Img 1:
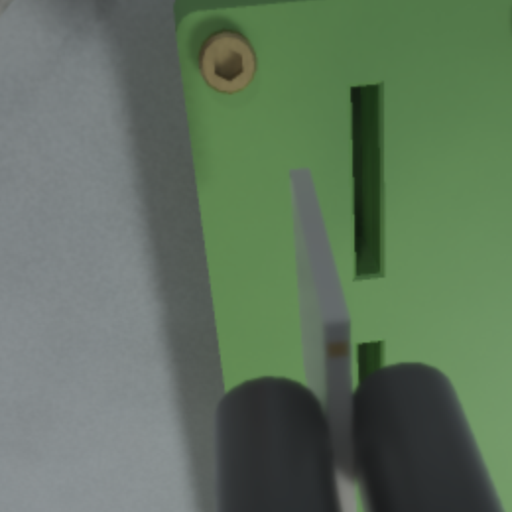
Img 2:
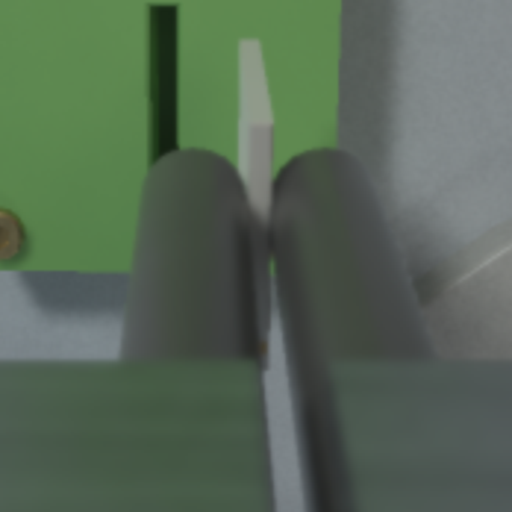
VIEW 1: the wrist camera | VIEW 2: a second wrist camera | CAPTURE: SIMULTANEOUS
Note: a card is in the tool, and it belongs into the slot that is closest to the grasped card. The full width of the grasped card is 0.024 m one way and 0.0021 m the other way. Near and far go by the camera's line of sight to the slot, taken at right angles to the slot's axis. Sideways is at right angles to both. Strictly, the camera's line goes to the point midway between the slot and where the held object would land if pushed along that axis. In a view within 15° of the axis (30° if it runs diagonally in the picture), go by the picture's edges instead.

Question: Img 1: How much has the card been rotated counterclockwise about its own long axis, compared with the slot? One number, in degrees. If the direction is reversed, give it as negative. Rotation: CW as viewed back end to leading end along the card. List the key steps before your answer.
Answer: Across its leading end, its midline runs from (296, 272) to (315, 270)
Matched to the slot, that would run from (296, 272) to (315, 270)
So it's rolled about 0°
Final answer: 0
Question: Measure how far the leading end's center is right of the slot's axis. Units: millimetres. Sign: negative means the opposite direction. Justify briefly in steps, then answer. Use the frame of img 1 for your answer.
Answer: Leading end at (305, 271), slot at (367, 187)
Gap along the axis ≈ 18.8 mm
Pushed straight in, it lands at (285, 205)
Its miss has a component of 82.6 px left
Scale that way ≈ 7.78 px/mm
Offset = 82.6 / 7.78 = 10.6 mm
Final answer: -10.6
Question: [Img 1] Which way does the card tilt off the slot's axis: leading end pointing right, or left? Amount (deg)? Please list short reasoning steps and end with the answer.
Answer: Leading end at (305, 271)
30 mm back along its center line: (339, 430)
If it were straight, that would be at (354, 428)
The difference has a component of 14.4 px left
At about 11.55 px/mm, that's 14.4 / 11.55 = 1.2 mm
Its back end leans asin(1.2 / 30) = 2° that way, so its leading end points right
Final answer: Right, 2°
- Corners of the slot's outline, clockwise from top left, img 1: (351, 88), (379, 85), (381, 274), (356, 277)
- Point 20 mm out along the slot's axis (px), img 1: (401, 255)
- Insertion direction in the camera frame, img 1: [-0.13, -0.60, 0.79]
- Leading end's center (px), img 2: (248, 143)
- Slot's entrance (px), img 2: (164, 106)
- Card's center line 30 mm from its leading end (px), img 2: (258, 243)
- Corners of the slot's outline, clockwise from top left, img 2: (149, 7), (177, 7), (178, 200), (151, 200)
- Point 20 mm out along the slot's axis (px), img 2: (151, 155)
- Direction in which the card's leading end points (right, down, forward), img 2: [0.00, -0.31, 0.95]
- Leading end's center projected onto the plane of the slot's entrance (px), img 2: (249, 98)
